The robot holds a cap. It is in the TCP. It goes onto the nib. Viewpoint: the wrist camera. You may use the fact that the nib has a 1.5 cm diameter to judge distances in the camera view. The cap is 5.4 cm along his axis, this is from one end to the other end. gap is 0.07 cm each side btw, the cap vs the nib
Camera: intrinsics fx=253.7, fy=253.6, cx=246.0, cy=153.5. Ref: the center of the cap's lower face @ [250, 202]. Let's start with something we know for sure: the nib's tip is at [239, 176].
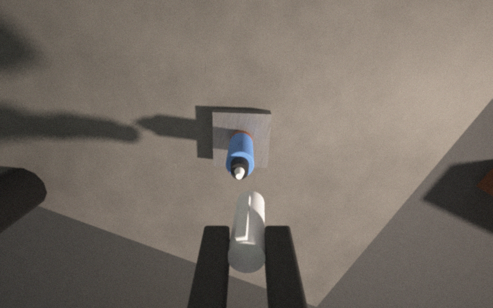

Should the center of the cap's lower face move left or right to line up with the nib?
Left
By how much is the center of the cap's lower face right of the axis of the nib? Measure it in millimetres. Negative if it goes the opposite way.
8.3
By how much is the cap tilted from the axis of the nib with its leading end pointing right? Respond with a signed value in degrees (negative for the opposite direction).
3
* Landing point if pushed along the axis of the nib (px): [250, 193]
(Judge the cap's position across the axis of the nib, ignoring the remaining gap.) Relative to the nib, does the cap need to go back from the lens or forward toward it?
Forward toward the lens, 14.4 mm.
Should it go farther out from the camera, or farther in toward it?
Farther in toward the camera, 14.4 mm.
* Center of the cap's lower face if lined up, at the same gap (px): [238, 184]
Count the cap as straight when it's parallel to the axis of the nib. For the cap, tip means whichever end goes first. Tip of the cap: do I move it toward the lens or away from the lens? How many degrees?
Toward the lens, 3°
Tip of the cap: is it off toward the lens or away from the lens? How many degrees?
Away from the lens, 3°
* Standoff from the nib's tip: 12.0 mm
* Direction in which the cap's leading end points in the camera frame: [0.05, -0.32, 0.94]
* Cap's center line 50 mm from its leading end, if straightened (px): [251, 256]
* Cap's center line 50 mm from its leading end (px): [246, 251]
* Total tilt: 4°
